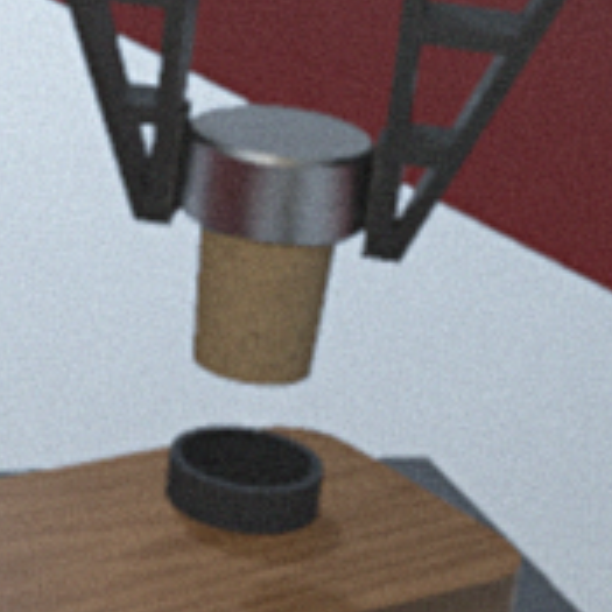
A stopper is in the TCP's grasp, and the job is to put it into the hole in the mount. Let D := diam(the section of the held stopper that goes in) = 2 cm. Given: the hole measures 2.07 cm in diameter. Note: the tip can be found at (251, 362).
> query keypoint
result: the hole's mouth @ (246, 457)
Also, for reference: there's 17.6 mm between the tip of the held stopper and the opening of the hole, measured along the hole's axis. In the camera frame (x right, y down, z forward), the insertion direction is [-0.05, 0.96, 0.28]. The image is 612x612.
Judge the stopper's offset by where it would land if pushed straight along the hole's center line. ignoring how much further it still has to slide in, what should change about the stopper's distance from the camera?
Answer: make it farther
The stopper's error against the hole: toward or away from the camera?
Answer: Toward
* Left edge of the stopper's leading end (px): (192, 354)
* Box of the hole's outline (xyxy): [179, 428, 313, 487]
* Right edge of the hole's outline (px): (313, 467)
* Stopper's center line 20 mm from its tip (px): (267, 239)
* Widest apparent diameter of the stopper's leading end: 120 px
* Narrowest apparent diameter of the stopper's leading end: 43 px
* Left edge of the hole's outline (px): (179, 447)
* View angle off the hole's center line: 66°
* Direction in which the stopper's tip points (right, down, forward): [-0.07, 0.96, 0.26]
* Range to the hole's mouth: 39.7 cm
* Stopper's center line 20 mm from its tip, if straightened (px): (265, 239)
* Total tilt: 1°
